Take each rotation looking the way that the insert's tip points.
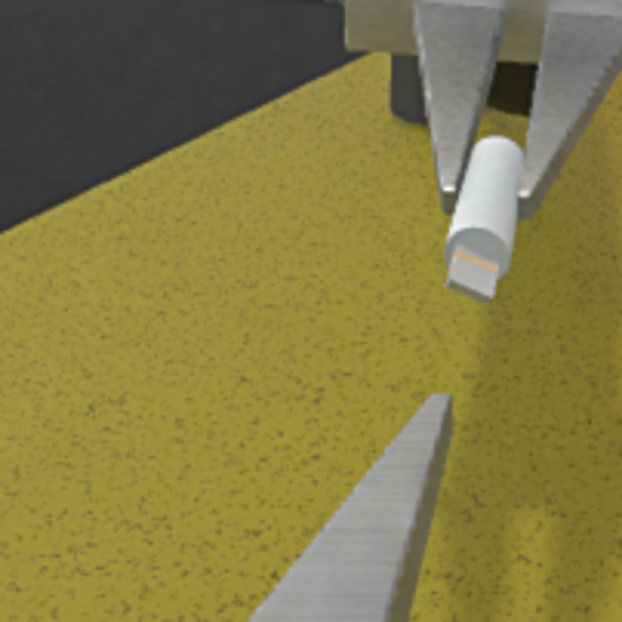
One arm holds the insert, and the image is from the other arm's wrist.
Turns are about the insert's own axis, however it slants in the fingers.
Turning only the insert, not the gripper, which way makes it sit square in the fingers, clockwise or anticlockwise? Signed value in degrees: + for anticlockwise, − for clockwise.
-23
